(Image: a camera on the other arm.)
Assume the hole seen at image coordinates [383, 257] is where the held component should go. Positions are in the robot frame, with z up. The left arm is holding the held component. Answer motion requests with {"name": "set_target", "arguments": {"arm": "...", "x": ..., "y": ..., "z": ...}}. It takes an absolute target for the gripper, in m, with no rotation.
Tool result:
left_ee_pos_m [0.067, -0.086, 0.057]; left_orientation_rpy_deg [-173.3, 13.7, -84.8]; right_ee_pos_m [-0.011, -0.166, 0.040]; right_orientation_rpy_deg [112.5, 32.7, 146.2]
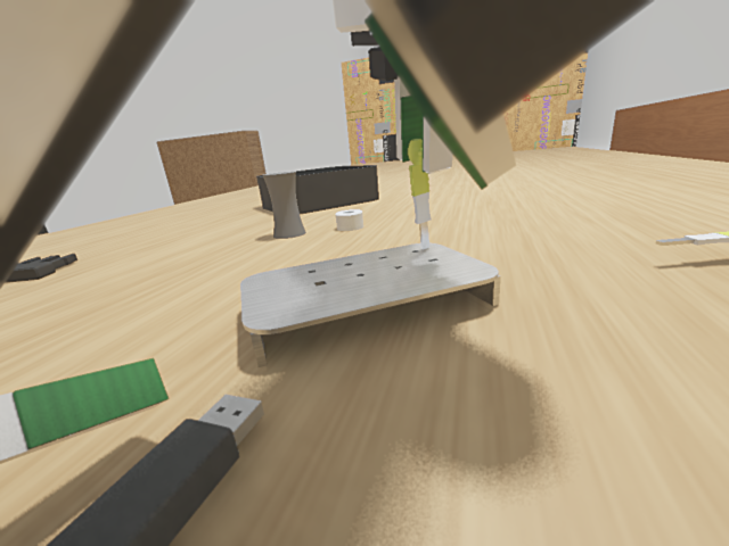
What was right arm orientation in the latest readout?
[112.5, 32.7, 146.2]
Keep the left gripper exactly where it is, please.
{"name": "set_target", "arguments": {"arm": "left", "x": 0.067, "y": -0.086, "z": 0.057}}
